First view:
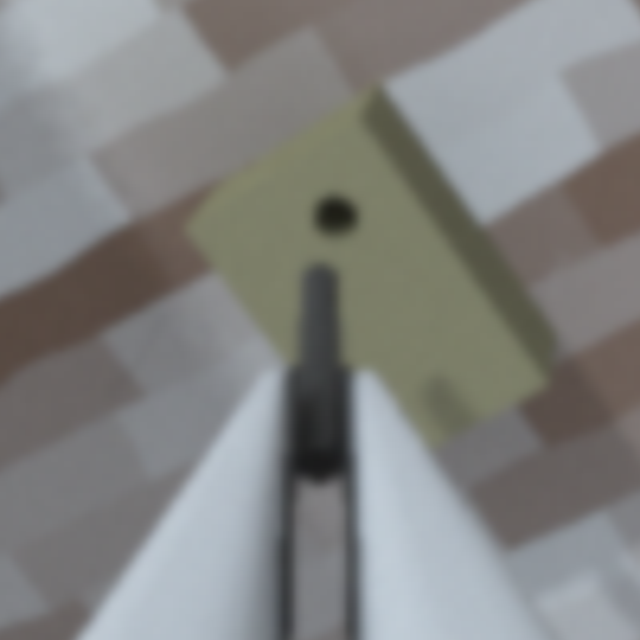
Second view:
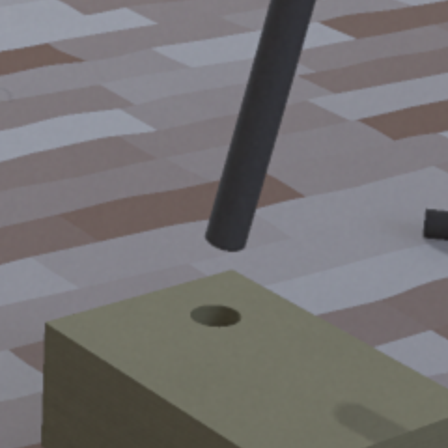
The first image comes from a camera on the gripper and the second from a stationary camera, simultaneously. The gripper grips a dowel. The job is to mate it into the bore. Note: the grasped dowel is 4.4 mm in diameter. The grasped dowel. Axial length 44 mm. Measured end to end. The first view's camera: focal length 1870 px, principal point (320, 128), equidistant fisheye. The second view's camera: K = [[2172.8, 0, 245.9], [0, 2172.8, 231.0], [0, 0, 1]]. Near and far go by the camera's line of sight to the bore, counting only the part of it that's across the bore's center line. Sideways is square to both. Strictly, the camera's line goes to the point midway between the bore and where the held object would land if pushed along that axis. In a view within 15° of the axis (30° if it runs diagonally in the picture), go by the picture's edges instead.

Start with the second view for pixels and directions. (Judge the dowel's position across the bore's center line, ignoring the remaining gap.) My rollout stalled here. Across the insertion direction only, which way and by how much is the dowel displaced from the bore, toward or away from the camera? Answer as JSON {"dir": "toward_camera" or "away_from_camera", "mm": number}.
{"dir": "toward_camera", "mm": 4}

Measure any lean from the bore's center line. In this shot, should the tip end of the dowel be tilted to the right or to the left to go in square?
It should be tilted to the right.

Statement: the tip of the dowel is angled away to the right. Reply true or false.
false

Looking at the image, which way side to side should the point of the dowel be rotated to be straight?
Right
